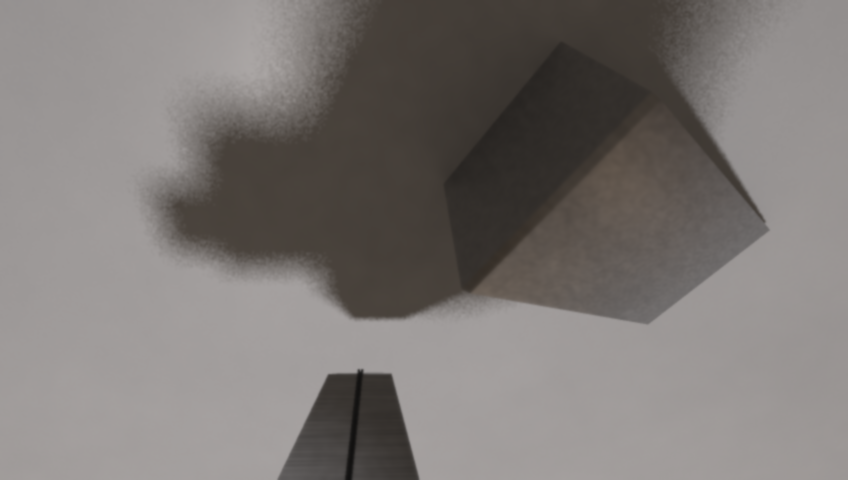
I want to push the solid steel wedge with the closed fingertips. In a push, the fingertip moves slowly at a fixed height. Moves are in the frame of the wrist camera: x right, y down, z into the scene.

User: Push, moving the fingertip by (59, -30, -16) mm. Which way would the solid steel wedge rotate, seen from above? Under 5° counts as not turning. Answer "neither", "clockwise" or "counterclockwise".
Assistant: counterclockwise
